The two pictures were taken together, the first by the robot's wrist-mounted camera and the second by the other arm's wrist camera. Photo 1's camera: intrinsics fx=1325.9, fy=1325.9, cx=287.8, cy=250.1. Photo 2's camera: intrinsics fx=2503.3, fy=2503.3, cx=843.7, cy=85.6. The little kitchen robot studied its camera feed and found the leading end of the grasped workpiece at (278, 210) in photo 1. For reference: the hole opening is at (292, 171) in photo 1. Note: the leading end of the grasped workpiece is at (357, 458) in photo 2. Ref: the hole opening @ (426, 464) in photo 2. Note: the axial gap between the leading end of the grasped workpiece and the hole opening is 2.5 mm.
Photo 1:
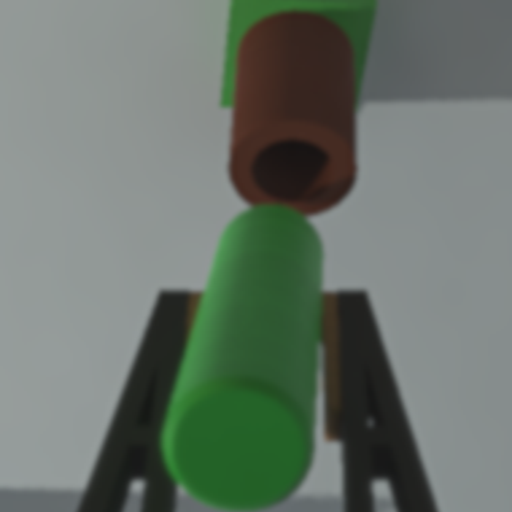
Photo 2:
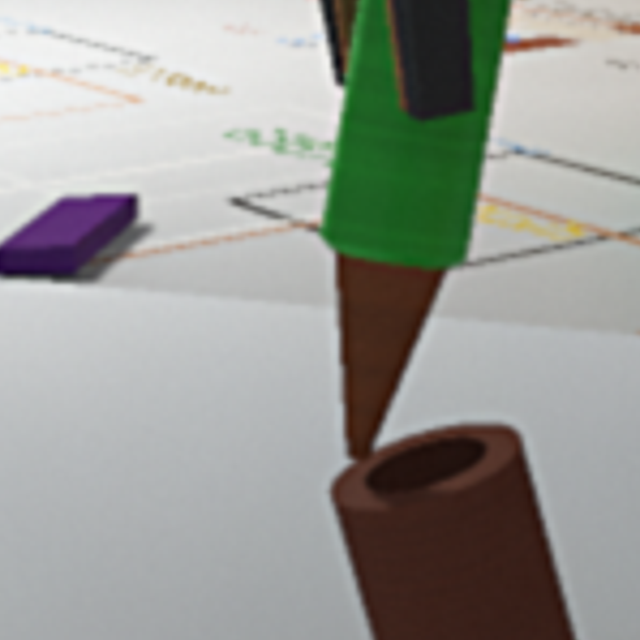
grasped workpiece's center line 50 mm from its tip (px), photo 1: (257, 332)
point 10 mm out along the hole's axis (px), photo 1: (291, 216)
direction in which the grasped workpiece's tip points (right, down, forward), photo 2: [-0.17, 0.99, 0.01]
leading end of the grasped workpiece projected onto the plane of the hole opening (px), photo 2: (363, 480)
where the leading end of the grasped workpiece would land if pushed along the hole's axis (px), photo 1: (278, 200)
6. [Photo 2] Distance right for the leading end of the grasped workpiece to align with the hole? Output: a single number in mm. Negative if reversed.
6.4
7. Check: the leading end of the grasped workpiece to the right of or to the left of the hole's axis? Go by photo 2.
left
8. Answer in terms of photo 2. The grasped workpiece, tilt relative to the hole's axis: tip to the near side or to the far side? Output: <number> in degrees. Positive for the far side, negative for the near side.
-8
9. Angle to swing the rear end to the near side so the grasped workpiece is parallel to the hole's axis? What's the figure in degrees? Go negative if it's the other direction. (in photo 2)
8
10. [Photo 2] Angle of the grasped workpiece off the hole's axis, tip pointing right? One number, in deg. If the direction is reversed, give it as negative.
-25
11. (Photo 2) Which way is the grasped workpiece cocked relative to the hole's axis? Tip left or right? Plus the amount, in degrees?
left, 25°
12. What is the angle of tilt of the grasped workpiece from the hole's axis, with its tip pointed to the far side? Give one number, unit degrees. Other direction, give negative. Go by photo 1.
26
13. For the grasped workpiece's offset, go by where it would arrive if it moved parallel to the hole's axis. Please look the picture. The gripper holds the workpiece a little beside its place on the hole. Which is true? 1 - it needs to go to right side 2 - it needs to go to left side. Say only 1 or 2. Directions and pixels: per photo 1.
1
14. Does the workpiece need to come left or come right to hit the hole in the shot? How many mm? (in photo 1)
Right, 2.1 mm
